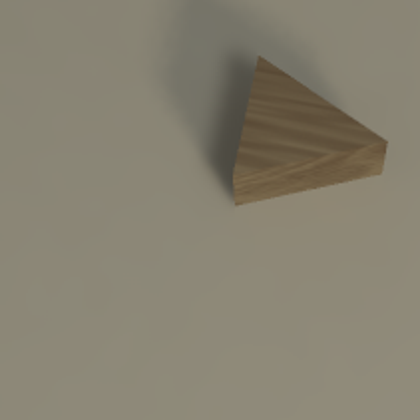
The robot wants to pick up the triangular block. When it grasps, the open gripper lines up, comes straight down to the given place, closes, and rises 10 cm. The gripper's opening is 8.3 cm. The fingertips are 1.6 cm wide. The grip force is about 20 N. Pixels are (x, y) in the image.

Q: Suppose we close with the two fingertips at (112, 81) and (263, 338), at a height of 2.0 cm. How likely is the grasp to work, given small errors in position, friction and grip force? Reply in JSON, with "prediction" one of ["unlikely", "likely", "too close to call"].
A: {"prediction": "unlikely"}
